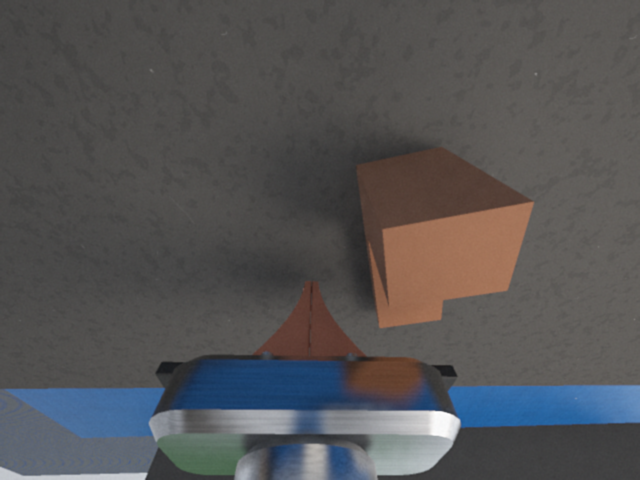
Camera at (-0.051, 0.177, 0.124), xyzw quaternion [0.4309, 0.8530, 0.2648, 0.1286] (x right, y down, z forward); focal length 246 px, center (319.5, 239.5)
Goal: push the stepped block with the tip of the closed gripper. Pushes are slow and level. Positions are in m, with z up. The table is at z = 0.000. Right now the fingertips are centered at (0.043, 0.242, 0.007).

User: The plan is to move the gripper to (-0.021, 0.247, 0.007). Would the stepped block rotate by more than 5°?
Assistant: Yes.

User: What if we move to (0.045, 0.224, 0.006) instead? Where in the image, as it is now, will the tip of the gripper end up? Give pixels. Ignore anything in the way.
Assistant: (287, 271)

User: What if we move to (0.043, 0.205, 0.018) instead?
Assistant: (258, 269)

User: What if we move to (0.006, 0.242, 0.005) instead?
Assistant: (348, 244)

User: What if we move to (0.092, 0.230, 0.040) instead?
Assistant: (249, 358)
